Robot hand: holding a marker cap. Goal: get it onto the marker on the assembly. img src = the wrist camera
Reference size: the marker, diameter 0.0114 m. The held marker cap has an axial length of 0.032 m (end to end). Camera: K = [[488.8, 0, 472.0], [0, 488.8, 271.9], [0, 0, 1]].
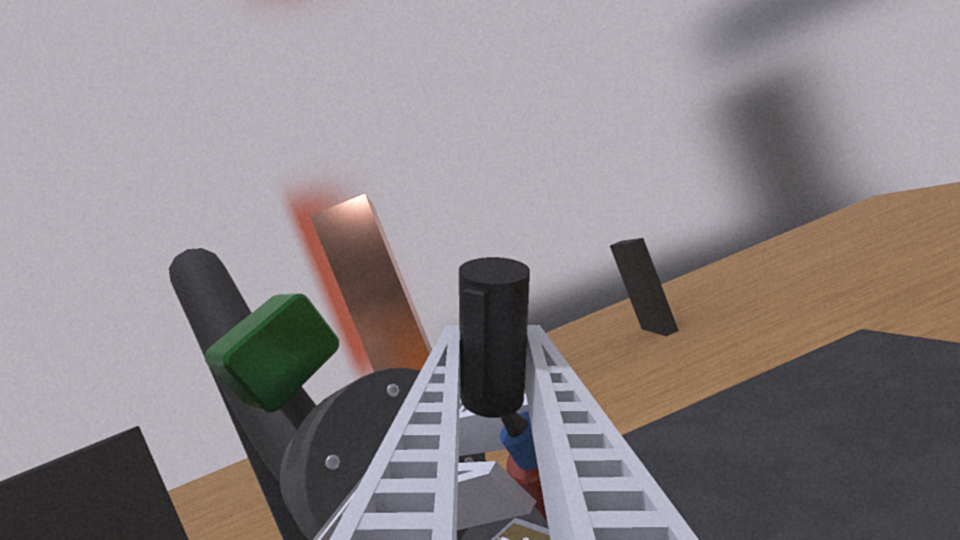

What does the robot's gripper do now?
Tilt the marker cap's back end 31 deg left and 15 deg to the far side, pivoting on its leading end. Then push it straight on.
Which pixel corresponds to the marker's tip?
[505, 412]
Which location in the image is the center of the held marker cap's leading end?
[492, 398]
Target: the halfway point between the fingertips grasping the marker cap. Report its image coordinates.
[492, 352]
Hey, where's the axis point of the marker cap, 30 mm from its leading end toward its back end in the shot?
[494, 280]
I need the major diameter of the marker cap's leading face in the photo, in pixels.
64 px
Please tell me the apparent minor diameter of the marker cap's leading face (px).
39 px
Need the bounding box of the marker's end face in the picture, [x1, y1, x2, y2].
[499, 406, 511, 418]
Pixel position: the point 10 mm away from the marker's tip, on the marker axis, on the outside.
[481, 382]
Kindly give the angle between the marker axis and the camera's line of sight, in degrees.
59 deg
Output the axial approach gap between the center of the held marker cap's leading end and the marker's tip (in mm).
5.2 mm
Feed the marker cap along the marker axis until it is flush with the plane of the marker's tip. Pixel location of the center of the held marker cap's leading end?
[504, 413]
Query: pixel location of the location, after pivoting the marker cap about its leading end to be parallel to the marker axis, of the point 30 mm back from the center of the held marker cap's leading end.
[415, 300]
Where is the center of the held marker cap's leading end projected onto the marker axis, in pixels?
[493, 397]
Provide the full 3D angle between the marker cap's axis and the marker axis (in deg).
34 deg
